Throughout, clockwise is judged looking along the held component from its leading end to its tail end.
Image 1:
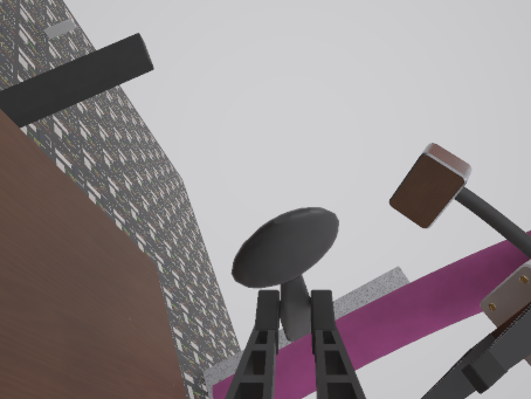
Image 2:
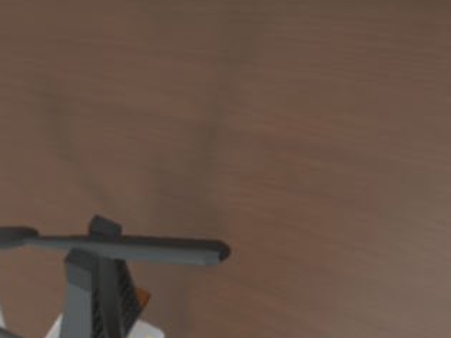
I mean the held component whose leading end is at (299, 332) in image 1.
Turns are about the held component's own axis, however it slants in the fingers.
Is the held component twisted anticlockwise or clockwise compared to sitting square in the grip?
clockwise

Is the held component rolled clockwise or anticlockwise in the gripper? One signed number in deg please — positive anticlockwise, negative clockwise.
-26
